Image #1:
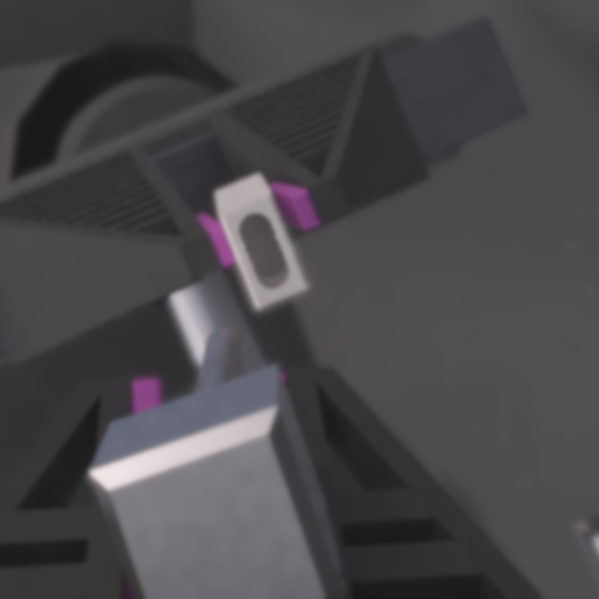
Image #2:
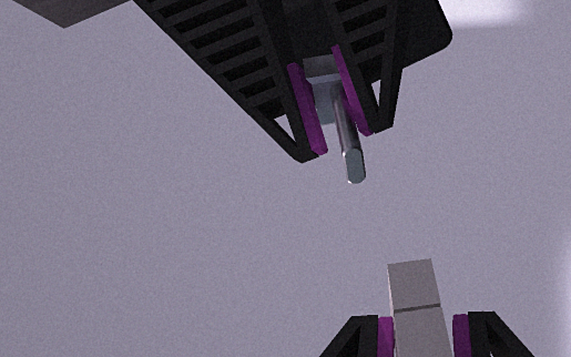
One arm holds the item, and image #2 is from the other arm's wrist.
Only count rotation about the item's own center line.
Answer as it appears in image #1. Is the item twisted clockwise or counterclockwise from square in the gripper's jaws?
Counterclockwise
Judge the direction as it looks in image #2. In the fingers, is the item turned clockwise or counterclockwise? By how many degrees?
17 degrees clockwise
